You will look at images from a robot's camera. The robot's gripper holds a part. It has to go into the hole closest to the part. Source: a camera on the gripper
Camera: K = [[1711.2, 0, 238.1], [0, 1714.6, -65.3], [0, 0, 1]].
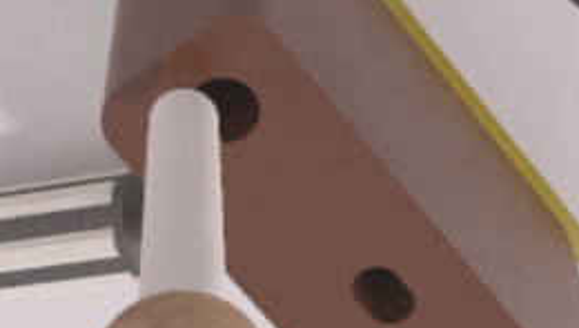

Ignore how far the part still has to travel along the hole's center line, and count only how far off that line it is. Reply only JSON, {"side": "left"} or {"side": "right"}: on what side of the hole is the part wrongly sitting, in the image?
{"side": "left"}
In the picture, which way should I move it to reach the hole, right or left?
right
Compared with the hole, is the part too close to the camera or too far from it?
Too close
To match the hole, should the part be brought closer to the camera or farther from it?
Farther
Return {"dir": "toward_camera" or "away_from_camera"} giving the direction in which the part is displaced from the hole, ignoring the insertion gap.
{"dir": "toward_camera"}
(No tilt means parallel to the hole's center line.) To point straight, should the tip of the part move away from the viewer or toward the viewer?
toward
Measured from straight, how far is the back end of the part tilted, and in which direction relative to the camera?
8°, toward the camera
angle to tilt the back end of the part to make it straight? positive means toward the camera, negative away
-8°
